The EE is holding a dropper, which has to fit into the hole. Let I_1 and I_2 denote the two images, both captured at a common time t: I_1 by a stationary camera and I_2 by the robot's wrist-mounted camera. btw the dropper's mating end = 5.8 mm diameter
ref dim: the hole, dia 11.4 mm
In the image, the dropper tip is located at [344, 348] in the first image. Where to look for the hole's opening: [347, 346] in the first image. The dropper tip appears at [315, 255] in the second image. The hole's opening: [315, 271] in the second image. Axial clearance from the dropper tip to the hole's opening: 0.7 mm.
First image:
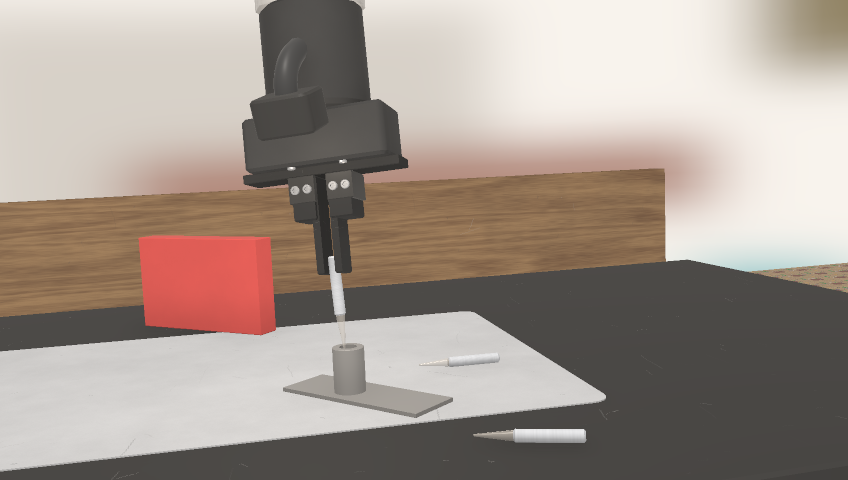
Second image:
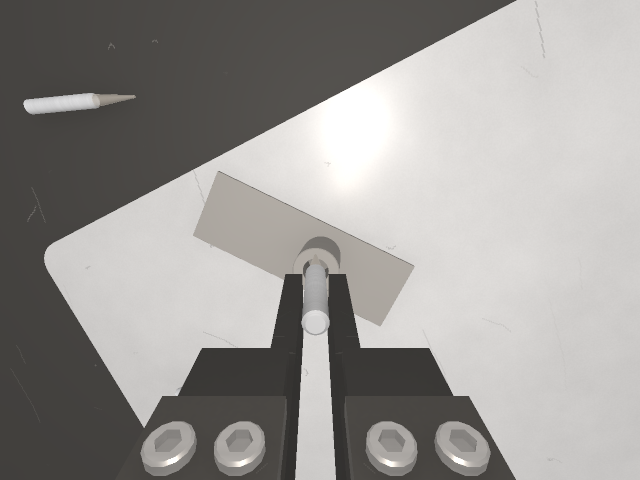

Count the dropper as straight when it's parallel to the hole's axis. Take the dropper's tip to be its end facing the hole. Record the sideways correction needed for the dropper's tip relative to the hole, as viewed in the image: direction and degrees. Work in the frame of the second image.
Right, 6°
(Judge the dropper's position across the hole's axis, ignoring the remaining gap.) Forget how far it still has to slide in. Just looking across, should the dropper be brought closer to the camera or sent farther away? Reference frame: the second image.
farther away
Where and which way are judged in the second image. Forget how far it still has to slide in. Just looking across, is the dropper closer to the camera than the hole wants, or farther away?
closer
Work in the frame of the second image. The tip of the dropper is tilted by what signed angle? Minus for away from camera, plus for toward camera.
+2°
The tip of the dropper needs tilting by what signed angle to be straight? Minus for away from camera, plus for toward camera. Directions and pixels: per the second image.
-2°
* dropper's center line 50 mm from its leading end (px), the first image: [334, 270]
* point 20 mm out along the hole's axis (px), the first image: [346, 316]
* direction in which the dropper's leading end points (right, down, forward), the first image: [0.12, 0.99, 0.02]
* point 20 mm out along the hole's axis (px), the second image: [310, 286]
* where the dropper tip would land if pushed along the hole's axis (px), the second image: [315, 255]
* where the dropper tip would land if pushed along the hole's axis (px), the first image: [344, 349]
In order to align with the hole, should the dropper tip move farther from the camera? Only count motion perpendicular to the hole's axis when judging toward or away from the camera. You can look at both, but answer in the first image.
yes
